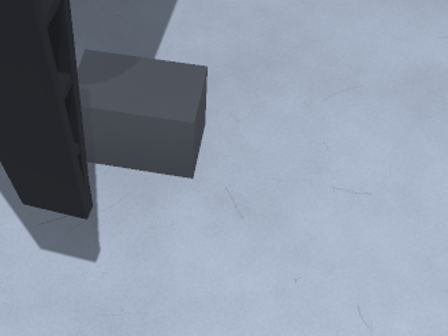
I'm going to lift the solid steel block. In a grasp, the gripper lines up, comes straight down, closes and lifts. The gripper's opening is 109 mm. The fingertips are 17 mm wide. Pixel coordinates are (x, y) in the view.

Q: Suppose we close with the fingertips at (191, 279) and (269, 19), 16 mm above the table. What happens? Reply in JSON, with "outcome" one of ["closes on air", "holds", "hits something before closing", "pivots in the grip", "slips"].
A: {"outcome": "closes on air"}
